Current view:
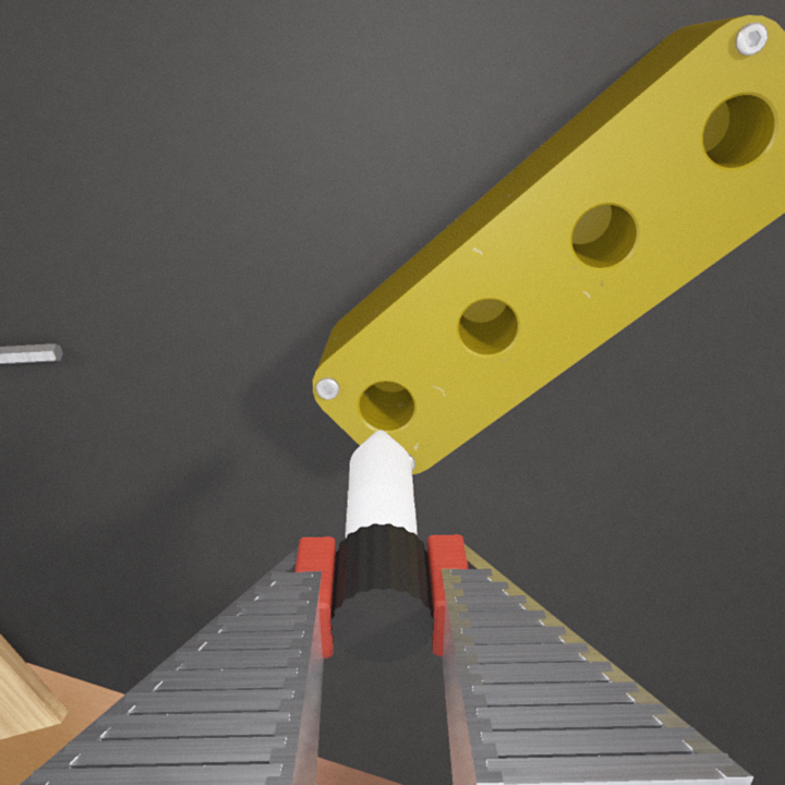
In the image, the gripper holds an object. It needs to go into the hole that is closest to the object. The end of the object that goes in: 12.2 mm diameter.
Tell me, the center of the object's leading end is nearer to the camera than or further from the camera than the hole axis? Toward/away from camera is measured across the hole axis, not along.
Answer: nearer

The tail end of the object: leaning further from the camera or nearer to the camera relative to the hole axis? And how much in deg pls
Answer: further, 1 degree

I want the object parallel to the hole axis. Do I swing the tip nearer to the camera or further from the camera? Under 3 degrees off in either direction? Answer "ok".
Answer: ok
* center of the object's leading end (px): (380, 436)
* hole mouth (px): (386, 407)
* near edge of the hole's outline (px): (390, 382)
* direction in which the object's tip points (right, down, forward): [-0.02, -0.47, 0.88]
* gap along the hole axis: 23.5 mm
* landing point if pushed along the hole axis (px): (386, 389)
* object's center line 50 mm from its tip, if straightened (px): (356, 606)
